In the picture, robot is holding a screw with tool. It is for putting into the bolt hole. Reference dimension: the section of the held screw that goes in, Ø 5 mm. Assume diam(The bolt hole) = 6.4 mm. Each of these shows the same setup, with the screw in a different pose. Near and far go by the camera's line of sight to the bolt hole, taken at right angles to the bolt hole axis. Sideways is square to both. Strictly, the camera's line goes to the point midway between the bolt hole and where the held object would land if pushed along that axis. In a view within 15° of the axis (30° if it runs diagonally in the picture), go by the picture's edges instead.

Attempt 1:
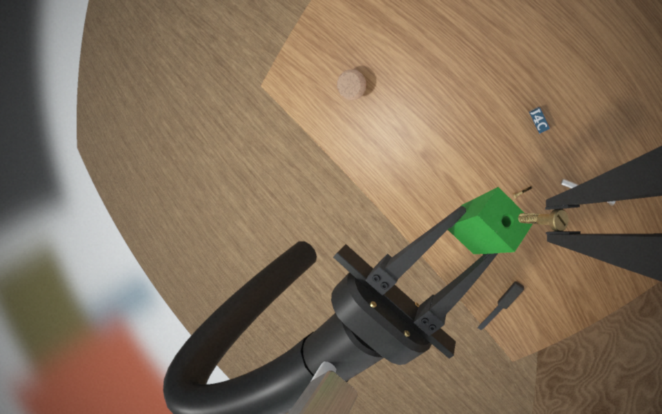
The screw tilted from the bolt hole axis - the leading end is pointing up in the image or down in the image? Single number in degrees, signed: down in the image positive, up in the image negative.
-9

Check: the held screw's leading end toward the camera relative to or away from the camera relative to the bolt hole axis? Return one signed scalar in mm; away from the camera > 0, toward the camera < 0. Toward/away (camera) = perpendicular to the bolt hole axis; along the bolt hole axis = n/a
-0.5

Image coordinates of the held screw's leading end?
(521, 218)

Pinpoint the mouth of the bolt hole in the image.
(507, 221)

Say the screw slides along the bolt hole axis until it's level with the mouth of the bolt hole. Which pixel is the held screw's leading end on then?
(506, 221)

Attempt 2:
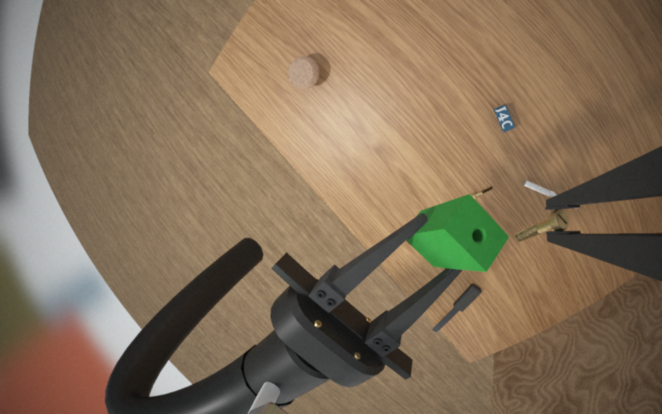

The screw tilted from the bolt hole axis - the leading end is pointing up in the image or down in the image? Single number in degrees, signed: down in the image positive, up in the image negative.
+10

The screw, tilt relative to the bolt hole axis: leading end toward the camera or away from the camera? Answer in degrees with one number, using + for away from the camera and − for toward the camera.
0

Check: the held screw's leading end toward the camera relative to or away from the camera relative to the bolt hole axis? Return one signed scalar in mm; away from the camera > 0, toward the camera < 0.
+24.3

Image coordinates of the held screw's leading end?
(518, 237)

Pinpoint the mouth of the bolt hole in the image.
(479, 235)

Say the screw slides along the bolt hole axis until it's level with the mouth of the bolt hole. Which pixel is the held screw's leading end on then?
(517, 237)

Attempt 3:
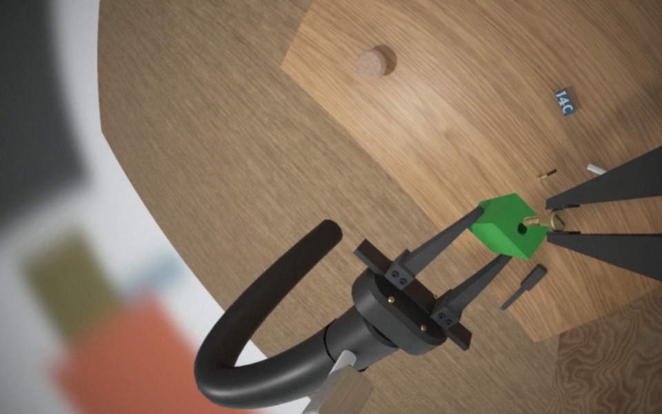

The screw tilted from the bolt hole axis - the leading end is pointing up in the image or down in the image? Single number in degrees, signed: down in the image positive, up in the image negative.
0

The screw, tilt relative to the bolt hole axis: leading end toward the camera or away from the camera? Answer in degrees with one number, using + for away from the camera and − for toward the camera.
0

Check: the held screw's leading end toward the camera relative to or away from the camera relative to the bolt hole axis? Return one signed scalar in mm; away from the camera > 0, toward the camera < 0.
-3.6

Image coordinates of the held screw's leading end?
(526, 221)

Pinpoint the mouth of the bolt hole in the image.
(523, 228)

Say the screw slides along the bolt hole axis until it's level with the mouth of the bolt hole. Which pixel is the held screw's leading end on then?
(517, 221)

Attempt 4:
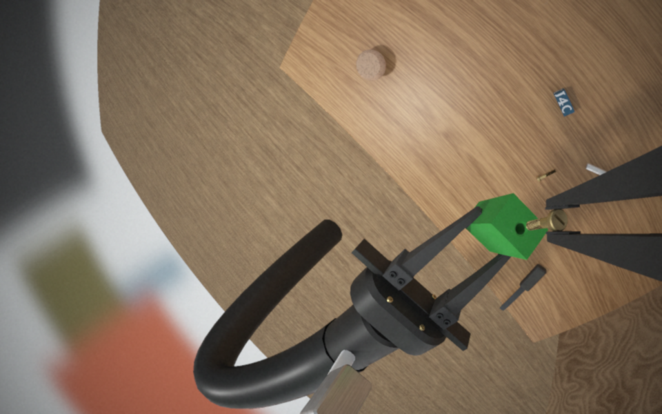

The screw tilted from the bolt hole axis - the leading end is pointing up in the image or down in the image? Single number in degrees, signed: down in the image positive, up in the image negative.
+4

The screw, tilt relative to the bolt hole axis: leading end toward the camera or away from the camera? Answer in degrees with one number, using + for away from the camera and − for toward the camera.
+4

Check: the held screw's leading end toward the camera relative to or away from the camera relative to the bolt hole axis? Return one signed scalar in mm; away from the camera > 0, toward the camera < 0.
-0.6

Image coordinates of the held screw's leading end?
(530, 225)

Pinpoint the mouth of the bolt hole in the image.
(521, 228)

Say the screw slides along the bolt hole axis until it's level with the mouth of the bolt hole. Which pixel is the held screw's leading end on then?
(520, 225)

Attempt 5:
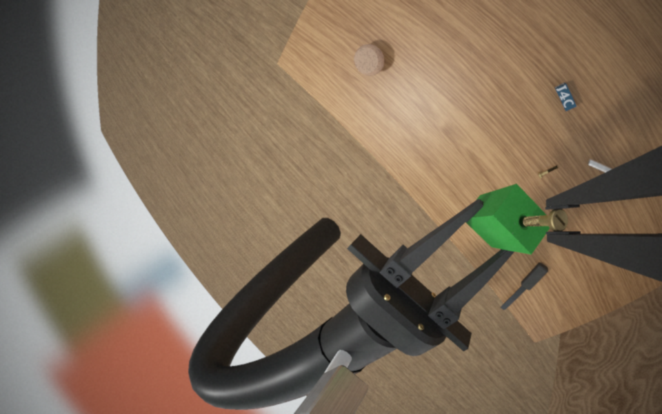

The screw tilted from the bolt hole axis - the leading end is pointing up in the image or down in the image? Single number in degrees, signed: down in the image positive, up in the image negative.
0

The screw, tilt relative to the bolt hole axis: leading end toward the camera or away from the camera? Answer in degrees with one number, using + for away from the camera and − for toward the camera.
0

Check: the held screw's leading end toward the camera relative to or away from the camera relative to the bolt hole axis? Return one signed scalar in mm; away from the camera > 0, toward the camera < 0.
0.0

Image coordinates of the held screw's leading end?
(526, 221)

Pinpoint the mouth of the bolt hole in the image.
(525, 221)

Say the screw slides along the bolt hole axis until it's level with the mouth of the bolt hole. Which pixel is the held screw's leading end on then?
(525, 221)

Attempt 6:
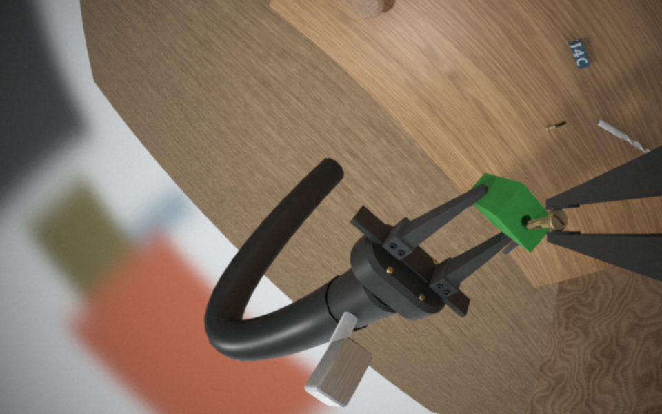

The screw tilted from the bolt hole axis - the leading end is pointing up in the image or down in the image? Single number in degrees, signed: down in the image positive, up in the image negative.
+14

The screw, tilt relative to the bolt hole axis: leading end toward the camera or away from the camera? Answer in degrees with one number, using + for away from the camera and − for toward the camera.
+12

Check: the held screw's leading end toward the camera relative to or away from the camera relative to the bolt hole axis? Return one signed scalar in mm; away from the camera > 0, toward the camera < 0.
+2.1

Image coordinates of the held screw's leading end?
(530, 225)

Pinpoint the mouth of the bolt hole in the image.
(527, 221)

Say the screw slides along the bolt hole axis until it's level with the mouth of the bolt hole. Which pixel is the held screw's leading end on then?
(529, 224)

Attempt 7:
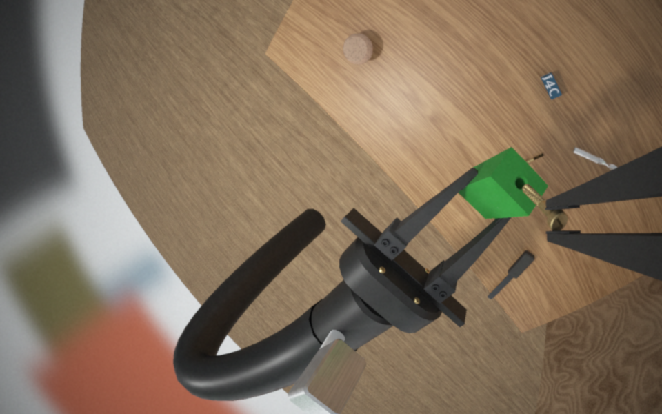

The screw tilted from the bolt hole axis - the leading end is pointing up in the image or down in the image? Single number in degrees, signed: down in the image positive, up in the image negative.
-33

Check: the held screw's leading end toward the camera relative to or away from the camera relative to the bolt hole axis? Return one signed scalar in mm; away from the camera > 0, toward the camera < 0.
-3.3

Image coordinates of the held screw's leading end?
(526, 188)

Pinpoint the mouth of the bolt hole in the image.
(521, 183)

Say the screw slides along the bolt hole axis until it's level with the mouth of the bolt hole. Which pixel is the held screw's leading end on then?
(517, 190)

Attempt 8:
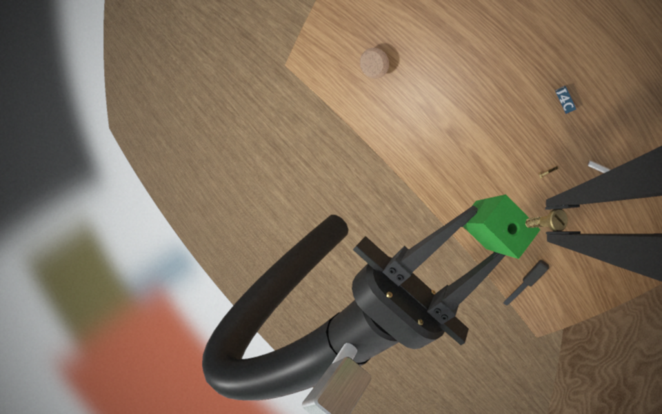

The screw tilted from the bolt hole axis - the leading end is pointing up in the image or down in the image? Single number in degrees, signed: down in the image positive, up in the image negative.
+3

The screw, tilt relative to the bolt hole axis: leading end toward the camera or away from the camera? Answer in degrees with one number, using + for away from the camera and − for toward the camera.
+2

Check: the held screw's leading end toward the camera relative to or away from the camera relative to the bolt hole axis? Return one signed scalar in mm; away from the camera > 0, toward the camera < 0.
+1.3

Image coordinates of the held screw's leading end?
(529, 222)

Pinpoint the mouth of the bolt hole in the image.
(513, 228)

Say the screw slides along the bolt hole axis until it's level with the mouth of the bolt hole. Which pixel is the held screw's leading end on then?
(515, 222)
